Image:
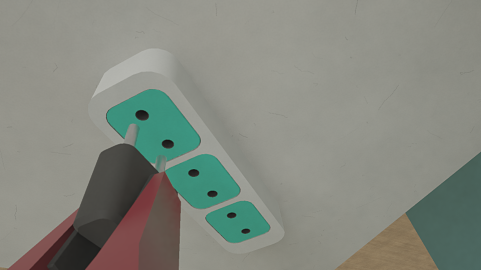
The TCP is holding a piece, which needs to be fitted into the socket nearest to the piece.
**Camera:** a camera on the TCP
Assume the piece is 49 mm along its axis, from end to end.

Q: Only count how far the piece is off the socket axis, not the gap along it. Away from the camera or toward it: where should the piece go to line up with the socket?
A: Away from it
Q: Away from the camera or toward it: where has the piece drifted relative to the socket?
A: Toward it
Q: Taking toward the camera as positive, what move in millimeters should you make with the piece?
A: -1.6 mm
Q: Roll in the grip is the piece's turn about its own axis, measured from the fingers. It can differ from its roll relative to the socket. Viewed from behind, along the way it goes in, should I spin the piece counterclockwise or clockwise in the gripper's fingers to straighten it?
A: clockwise
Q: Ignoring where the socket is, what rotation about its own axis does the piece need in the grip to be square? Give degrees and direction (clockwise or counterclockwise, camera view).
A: 4.9° clockwise
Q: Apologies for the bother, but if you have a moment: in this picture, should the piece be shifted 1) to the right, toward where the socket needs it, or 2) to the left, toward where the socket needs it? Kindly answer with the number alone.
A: 1
